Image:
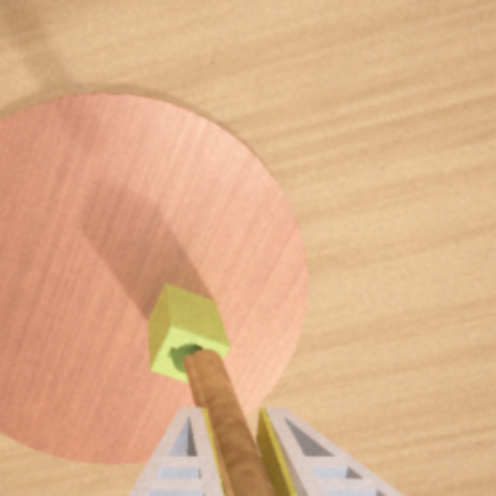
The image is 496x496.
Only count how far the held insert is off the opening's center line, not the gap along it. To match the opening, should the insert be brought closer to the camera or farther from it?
Farther
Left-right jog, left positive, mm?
3.2 mm
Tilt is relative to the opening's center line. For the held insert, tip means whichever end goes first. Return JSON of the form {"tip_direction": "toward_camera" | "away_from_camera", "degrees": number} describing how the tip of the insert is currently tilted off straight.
{"tip_direction": "toward_camera", "degrees": 3}
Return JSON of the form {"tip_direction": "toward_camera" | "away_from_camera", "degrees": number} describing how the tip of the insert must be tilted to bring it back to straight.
{"tip_direction": "away_from_camera", "degrees": 3}
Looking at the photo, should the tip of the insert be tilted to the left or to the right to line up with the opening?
To the right.
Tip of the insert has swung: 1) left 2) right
1
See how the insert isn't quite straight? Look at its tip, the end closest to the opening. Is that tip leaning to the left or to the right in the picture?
Left
